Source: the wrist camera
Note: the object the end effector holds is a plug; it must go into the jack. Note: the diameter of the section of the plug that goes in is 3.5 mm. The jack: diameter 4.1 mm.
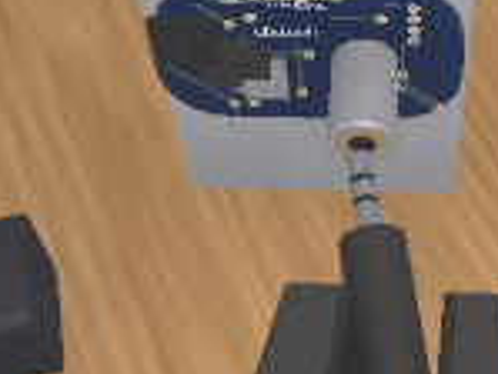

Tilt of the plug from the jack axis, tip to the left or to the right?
left
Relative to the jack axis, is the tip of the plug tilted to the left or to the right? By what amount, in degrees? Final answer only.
left, 9 degrees
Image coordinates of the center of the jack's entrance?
(361, 144)
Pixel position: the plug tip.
(358, 154)
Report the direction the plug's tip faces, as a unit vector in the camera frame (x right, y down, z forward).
[-0.14, -0.84, 0.52]
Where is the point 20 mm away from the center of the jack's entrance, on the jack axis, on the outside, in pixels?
(357, 270)
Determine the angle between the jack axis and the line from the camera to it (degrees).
55 degrees
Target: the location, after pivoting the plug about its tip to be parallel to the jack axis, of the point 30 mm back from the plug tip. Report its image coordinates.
(350, 353)
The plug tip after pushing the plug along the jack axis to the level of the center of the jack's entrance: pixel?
(358, 145)
